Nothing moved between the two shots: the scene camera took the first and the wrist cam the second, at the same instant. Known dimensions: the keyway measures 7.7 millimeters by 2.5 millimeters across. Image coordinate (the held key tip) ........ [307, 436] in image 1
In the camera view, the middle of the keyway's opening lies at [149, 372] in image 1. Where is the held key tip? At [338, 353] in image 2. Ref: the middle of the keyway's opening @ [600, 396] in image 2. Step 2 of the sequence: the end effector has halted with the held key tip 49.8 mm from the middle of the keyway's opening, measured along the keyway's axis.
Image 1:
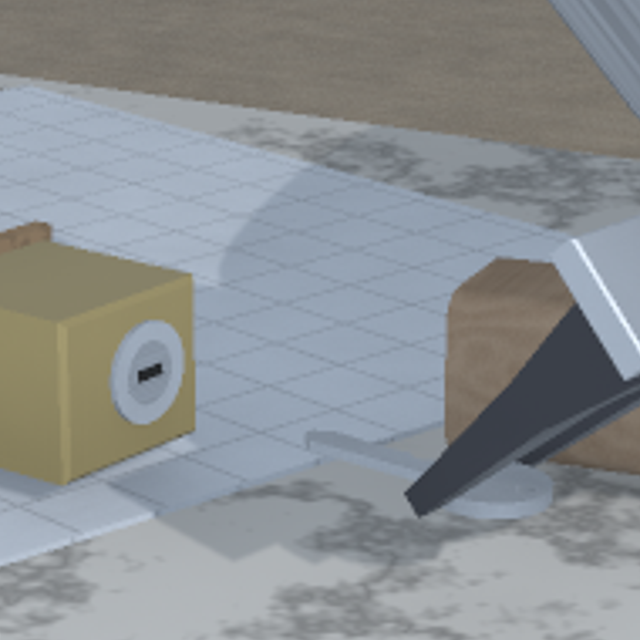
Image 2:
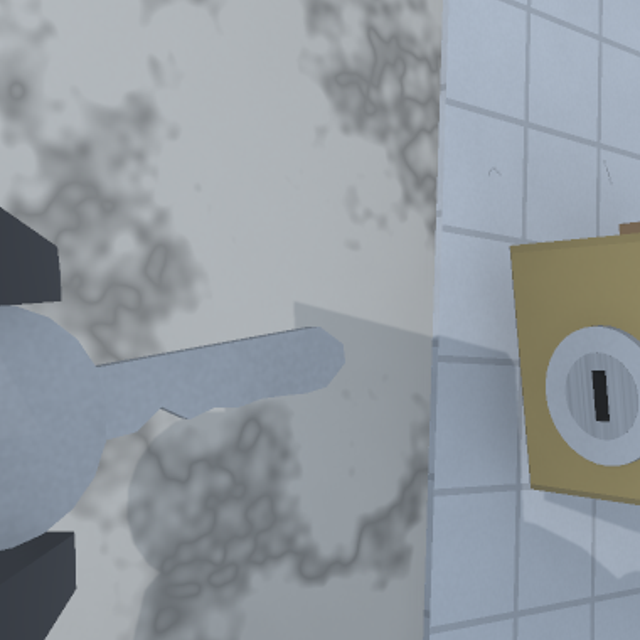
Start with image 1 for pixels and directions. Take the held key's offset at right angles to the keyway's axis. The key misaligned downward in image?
Yes

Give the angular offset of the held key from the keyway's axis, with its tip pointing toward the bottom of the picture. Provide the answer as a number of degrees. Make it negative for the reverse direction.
-1

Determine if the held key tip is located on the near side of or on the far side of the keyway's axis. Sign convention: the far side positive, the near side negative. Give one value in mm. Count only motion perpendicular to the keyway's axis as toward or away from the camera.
-11.8

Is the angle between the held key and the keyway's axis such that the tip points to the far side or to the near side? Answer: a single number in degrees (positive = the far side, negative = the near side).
-3

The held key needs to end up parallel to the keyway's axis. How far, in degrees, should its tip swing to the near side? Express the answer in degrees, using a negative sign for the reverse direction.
-3
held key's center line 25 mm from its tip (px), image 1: [418, 468]
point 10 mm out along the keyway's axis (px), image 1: [188, 382]
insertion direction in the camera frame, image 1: [-0.76, -0.23, 0.61]
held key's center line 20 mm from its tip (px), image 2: [185, 385]
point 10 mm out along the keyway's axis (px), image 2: [558, 406]
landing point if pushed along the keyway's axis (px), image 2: [598, 312]
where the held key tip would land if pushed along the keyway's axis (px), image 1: [108, 384]

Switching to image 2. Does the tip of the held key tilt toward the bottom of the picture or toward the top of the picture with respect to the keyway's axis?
up

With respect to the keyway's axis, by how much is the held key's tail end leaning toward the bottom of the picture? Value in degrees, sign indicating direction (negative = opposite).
2
